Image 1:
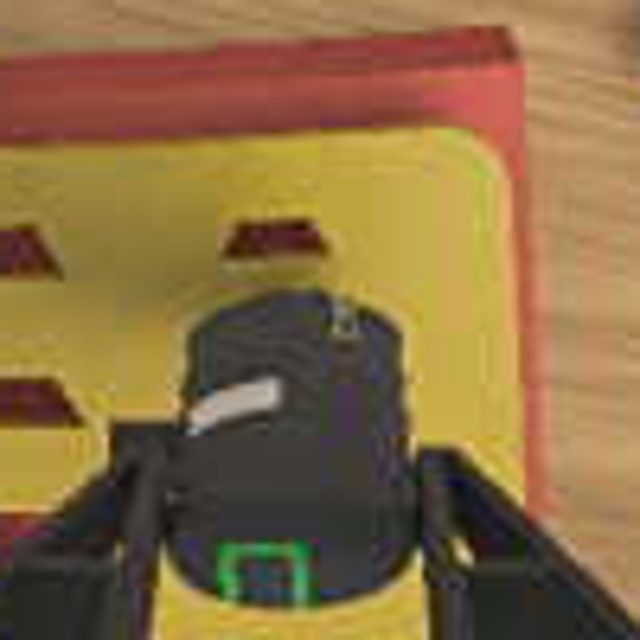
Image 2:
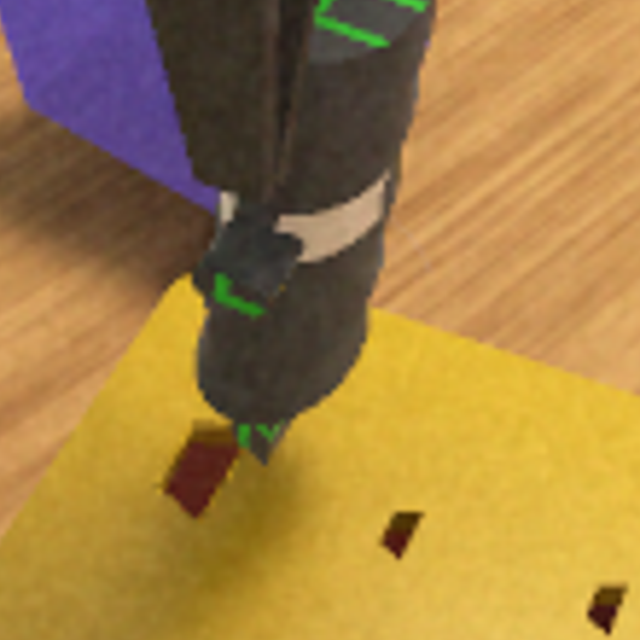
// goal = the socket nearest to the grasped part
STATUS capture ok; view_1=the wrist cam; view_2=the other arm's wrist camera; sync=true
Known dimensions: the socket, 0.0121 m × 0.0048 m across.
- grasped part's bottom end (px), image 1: (294, 302)
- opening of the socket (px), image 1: (273, 242)
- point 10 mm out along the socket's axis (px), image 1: (271, 278)
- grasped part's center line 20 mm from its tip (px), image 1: (293, 394)
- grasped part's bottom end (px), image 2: (267, 425)
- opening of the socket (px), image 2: (201, 461)
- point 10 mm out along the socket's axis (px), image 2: (208, 381)
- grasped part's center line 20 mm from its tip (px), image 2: (297, 257)
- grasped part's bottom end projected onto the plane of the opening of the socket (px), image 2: (262, 466)
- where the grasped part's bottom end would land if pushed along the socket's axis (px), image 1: (294, 283)
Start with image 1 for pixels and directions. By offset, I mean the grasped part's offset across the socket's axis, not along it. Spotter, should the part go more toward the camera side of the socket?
Yes
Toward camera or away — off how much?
4.8 mm away from the camera.
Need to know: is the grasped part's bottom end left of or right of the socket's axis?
right
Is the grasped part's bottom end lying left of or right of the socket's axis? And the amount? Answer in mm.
2.4 mm right
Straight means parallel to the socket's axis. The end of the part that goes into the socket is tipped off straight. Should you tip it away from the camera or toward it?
away
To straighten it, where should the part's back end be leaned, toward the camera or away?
It should be leaned toward the camera.
